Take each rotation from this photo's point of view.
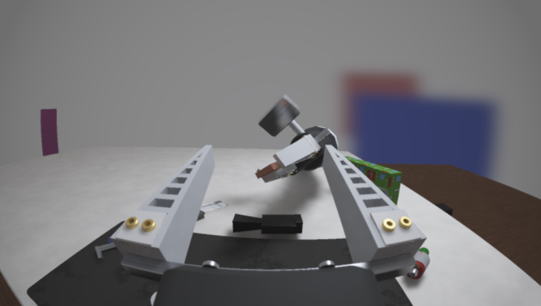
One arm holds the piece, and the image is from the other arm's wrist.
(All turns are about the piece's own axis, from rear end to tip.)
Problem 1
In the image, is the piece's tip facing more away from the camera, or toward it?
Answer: toward
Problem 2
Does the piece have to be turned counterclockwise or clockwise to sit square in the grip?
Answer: counterclockwise
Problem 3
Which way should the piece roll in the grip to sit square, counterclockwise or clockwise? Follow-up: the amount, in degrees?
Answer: counterclockwise, 8.7°
